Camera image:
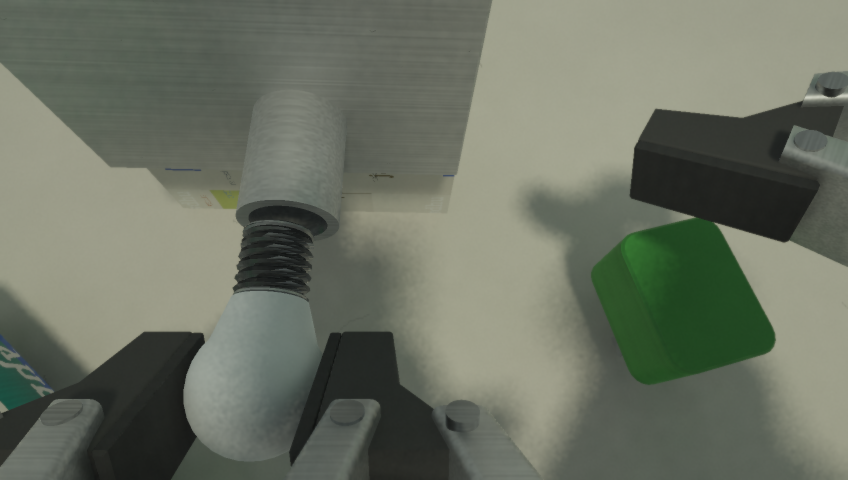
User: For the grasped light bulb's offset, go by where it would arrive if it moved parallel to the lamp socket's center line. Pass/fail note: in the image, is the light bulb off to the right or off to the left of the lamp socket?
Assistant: Off to the left
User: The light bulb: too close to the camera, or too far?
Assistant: Too far
